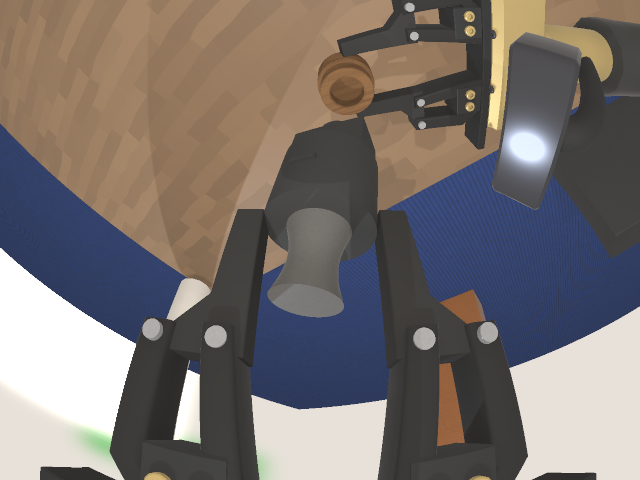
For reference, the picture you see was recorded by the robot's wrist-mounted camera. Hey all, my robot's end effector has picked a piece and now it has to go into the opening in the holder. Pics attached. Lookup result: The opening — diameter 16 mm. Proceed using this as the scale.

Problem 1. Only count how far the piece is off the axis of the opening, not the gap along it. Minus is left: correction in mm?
6.1 mm

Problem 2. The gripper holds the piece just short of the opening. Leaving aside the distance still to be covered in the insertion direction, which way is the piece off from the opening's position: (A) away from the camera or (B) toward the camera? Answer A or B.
A

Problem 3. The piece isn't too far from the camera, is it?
Yes, it is.

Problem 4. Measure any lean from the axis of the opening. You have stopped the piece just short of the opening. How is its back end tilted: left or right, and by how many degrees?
Left, 8°

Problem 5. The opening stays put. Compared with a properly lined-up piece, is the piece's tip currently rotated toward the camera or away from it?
The tip is rotated 2° away from the camera.
